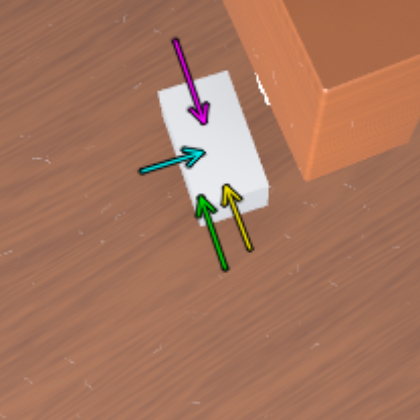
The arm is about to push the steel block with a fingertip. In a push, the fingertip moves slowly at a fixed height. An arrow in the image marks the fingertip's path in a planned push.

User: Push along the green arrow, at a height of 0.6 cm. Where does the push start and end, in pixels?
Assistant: From (225, 268) to (201, 197)

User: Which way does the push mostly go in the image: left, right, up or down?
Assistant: up

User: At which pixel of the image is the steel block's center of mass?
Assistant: (213, 149)

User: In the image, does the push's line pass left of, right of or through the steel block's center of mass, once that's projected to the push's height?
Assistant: Left of it

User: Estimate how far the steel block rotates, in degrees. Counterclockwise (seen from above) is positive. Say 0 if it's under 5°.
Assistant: -12
